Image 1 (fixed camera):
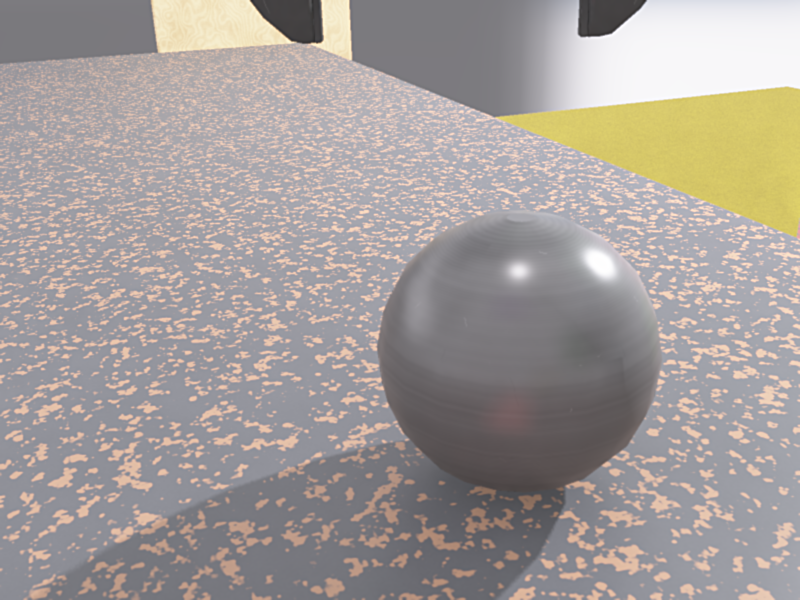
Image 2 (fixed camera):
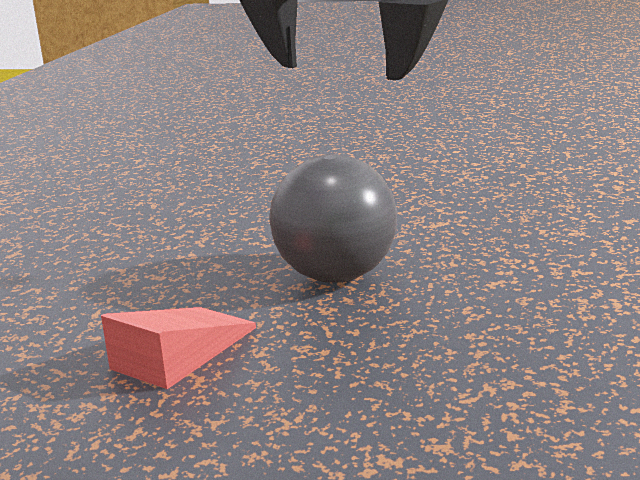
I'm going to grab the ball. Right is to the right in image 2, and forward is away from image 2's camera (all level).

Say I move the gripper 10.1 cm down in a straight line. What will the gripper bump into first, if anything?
The ball
